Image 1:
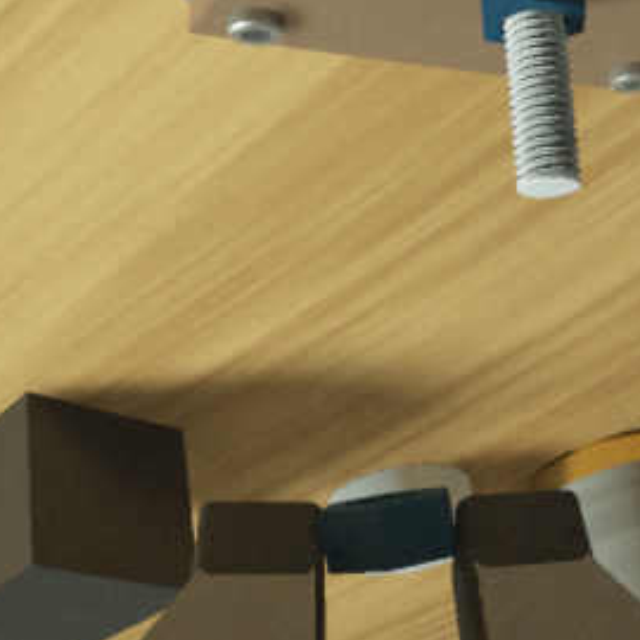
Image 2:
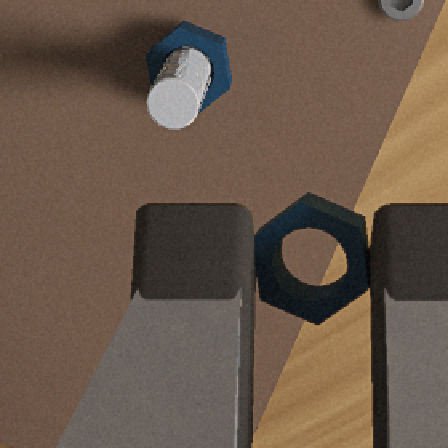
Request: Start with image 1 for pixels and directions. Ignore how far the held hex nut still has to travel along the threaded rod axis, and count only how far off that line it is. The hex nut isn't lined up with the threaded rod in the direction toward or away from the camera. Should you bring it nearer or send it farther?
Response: Farther

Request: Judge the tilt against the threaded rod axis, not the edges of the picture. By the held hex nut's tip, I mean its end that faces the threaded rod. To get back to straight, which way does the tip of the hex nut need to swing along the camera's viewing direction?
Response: Away from the camera

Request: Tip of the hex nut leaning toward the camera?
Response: Yes

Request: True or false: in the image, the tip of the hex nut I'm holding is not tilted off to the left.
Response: False

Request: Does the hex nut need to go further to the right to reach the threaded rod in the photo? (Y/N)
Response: Y

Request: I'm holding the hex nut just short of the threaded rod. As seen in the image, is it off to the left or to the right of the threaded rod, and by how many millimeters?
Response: To the left, 15 mm

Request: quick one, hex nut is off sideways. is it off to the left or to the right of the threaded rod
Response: to the left
